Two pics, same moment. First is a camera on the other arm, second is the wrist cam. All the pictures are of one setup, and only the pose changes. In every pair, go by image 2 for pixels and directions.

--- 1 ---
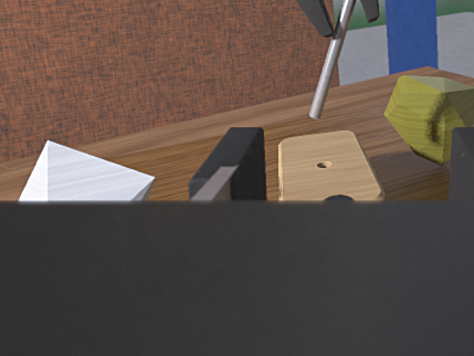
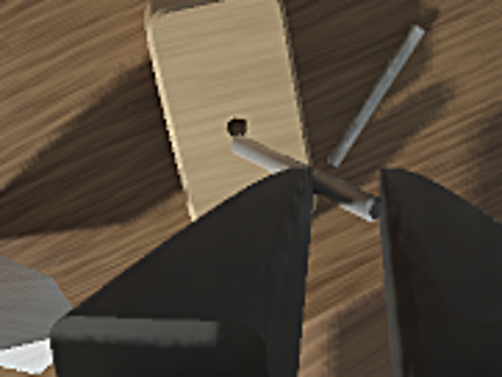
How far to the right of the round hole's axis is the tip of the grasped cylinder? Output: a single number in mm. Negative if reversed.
-2

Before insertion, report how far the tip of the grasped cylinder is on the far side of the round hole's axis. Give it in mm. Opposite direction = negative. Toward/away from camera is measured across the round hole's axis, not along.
-4

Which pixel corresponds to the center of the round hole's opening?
(237, 127)

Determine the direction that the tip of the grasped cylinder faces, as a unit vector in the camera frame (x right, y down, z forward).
[-0.60, -0.27, 0.75]

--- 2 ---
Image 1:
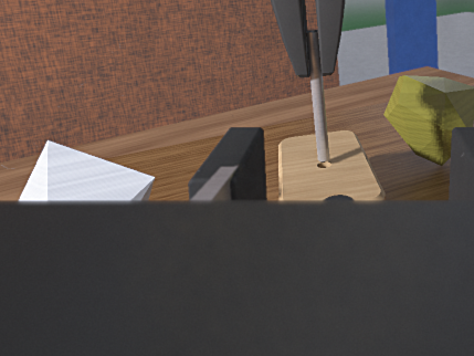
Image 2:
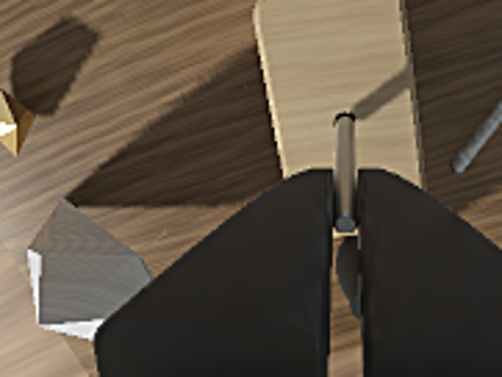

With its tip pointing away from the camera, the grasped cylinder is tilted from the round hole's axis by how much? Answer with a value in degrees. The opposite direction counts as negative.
0

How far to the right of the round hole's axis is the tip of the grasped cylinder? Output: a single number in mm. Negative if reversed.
0

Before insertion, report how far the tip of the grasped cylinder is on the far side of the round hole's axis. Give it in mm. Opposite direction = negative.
0

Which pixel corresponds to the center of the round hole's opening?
(345, 122)

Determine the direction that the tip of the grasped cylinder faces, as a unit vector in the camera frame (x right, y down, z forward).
[0.00, -0.42, 0.91]

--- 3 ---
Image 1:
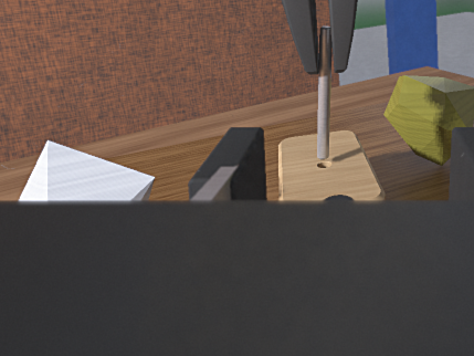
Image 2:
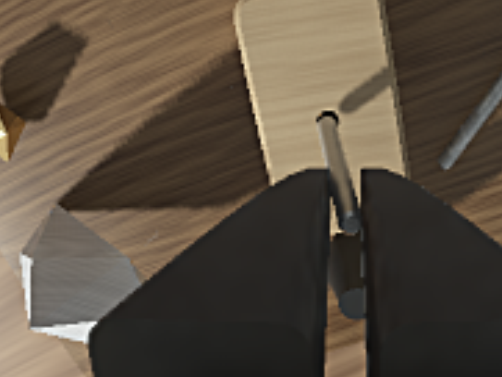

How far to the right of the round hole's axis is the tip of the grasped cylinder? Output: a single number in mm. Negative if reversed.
0

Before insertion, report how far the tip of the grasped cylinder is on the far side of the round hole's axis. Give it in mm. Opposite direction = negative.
0

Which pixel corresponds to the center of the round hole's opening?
(328, 121)

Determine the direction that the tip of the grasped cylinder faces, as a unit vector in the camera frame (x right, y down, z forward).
[-0.11, -0.42, 0.90]

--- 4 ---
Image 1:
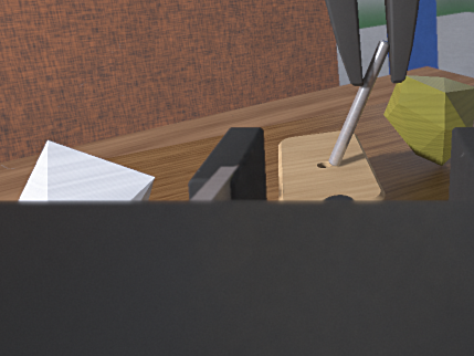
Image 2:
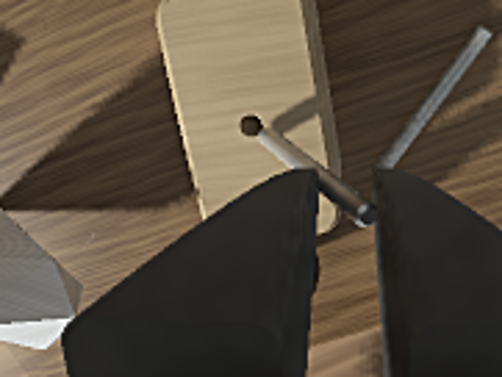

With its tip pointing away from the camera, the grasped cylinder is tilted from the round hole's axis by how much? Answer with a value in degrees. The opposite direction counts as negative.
+11

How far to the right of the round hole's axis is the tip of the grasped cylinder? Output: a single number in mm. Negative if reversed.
+5

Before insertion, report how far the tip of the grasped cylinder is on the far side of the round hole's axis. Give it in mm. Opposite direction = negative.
+1

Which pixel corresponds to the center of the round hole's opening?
(251, 126)

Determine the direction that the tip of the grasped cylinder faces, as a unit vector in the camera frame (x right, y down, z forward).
[-0.45, -0.34, 0.83]

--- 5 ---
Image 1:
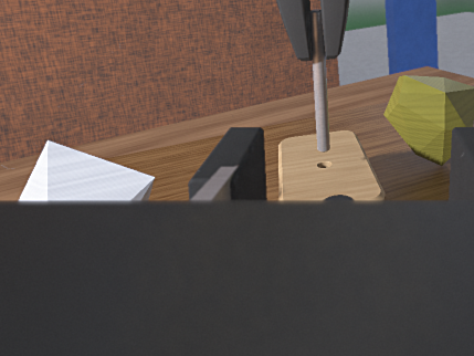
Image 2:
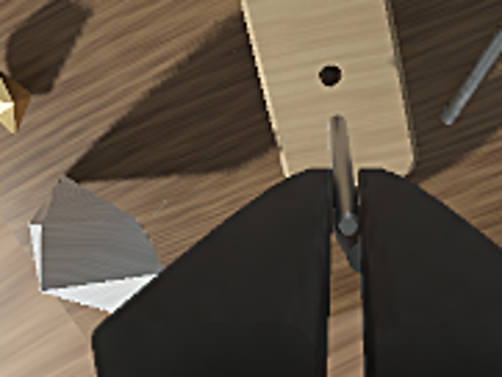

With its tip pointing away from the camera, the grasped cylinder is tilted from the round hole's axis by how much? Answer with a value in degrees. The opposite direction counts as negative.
-1

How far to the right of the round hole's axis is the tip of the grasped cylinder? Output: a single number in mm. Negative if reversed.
+2

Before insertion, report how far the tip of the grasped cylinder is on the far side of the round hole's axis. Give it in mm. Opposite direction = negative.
+12

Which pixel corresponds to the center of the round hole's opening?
(331, 75)

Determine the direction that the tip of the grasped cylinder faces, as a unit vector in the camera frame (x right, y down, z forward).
[-0.05, -0.43, 0.90]

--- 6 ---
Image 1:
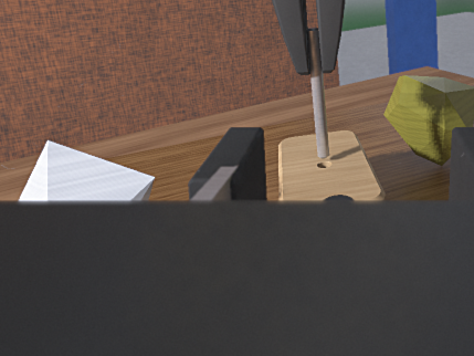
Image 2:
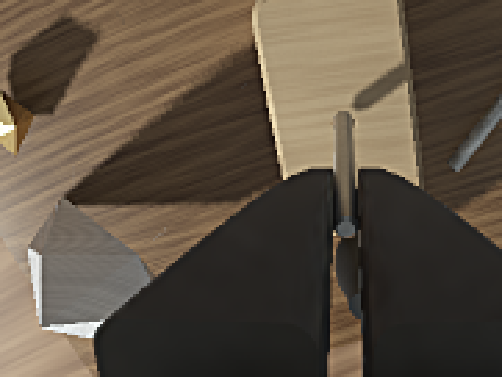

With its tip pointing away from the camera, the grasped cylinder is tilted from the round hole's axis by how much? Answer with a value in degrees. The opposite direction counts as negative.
-2

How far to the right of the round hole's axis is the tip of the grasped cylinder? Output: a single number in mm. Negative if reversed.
0

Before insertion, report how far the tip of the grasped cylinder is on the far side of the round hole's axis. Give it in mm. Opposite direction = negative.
-3

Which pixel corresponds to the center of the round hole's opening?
(344, 123)

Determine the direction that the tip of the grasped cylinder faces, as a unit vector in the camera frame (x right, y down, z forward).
[-0.01, -0.46, 0.89]
